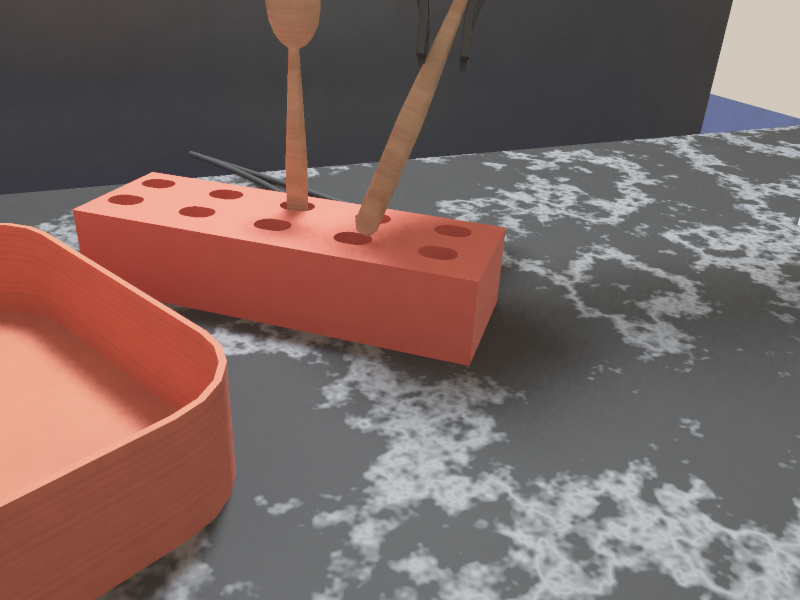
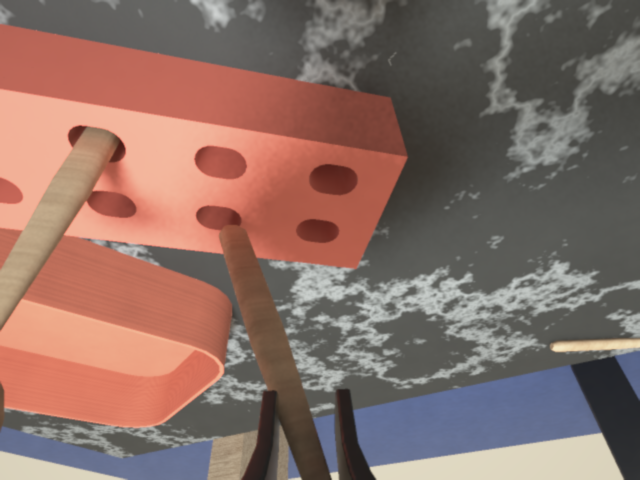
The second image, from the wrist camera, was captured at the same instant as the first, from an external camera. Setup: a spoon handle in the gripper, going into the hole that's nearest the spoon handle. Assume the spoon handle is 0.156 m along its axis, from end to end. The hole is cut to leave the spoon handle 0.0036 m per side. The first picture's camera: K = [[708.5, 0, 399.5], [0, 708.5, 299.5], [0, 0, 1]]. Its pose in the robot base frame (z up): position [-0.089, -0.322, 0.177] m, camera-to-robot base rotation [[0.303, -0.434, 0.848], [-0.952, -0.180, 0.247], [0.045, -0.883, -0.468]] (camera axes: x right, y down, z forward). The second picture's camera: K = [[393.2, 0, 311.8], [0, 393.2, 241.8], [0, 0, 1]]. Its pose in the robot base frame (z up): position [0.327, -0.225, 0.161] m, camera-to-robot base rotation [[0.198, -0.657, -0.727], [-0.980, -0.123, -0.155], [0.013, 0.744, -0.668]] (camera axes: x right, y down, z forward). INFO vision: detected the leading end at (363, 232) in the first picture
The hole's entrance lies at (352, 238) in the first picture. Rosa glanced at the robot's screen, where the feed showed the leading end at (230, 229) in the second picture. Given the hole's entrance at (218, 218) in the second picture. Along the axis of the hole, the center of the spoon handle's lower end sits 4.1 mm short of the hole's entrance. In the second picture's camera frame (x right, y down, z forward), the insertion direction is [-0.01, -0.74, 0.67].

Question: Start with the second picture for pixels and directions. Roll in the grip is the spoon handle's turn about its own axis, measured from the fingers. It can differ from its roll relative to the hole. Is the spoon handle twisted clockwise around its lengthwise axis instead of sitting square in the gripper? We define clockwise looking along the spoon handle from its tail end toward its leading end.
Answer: yes
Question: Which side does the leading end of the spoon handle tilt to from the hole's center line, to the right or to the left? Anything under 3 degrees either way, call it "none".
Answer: left
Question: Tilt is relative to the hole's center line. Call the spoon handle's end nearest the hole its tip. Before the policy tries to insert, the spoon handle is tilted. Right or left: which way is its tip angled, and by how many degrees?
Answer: Left, 17 degrees
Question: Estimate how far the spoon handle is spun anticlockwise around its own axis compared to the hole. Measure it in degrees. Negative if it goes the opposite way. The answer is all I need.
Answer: -3
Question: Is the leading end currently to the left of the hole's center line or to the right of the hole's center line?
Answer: right
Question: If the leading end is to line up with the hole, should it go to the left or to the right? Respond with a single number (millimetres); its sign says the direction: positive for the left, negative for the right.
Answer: 5.6
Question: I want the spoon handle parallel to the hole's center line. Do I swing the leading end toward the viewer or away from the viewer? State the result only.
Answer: toward
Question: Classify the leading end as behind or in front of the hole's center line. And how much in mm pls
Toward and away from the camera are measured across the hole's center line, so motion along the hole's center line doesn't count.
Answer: behind, 0.6 mm
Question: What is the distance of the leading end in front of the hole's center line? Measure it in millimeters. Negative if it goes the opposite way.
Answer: -0.6
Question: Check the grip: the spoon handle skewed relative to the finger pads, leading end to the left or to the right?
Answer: left
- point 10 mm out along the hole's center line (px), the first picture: (353, 218)
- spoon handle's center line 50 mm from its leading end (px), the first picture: (404, 134)
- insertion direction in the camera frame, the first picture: [-0.05, 0.88, 0.47]
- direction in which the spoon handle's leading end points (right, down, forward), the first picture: [-0.39, 0.85, 0.36]
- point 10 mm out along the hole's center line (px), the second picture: (215, 236)
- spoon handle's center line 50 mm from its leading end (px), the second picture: (262, 319)
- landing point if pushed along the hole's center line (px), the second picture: (232, 222)
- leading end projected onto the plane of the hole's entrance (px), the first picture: (362, 240)
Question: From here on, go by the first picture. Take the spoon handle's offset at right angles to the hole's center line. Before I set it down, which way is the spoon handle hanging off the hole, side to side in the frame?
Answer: Right
